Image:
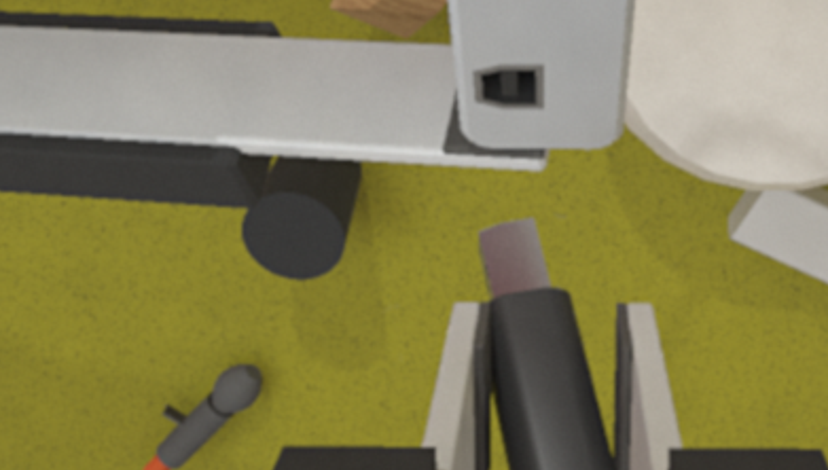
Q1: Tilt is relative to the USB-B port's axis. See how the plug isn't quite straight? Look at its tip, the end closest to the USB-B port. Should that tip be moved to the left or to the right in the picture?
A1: Right
